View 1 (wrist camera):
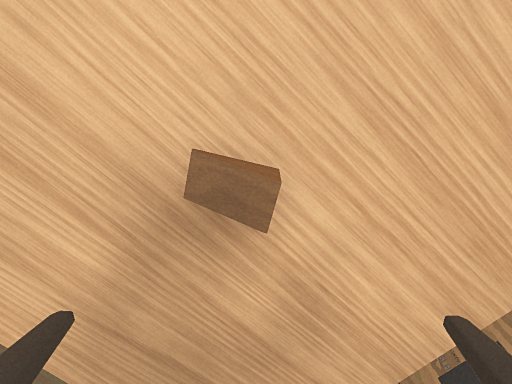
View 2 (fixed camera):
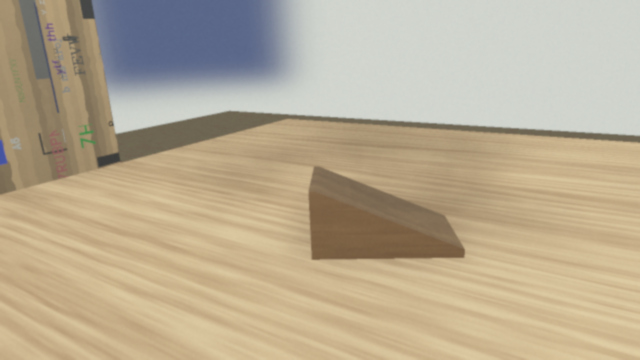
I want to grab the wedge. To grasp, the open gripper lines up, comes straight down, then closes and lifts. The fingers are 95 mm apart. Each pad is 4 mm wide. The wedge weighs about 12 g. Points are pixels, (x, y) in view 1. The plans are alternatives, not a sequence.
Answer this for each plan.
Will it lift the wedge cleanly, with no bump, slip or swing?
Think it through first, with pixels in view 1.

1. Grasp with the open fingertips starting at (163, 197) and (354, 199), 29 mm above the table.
Way in: clear.
Between the pads: nothing. They close 5 mm short of it.
Answer: No

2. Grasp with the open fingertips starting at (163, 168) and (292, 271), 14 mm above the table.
Way in: clear.
The fingers overlap it by 1 mm from their tips.
They meet a corner or a slope.
That's too steep for friction to hold.
Answer: No
